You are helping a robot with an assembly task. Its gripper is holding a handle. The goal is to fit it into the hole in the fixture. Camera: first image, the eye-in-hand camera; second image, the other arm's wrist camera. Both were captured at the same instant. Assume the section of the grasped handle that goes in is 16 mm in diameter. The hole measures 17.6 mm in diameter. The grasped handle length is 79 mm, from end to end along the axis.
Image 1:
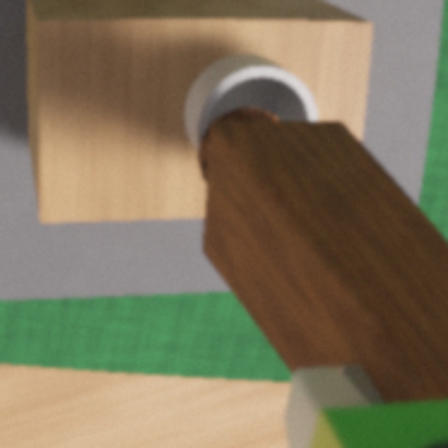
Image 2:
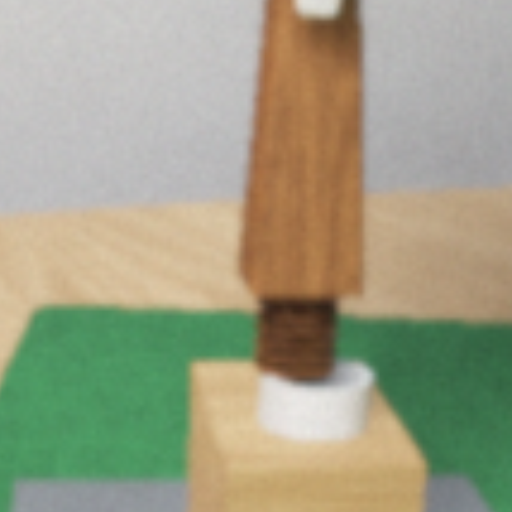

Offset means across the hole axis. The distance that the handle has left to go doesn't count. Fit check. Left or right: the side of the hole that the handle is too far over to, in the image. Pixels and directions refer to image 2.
Left
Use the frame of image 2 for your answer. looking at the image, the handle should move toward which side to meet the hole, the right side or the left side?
the right side
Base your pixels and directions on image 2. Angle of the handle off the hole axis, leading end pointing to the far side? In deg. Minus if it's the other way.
0
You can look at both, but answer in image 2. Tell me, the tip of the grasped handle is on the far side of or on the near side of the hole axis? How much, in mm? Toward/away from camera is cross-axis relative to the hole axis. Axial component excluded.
far side, 2 mm
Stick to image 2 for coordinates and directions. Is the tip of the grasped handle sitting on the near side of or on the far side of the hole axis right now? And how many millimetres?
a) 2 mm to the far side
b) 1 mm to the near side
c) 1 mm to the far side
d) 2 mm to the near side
a
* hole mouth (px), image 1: (258, 129)
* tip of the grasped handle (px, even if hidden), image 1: (242, 151)
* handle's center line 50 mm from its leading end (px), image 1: (364, 300)
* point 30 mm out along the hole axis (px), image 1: (324, 199)
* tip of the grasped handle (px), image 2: (294, 368)
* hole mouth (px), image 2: (316, 373)
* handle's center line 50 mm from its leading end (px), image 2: (308, 98)
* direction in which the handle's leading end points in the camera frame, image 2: [-0.03, 0.94, 0.34]
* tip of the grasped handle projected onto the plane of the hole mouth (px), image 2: (294, 369)
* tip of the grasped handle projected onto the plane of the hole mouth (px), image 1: (242, 151)
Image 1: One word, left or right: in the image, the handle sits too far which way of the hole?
left
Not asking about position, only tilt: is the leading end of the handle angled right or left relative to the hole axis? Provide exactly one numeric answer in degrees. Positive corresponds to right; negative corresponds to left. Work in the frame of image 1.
0
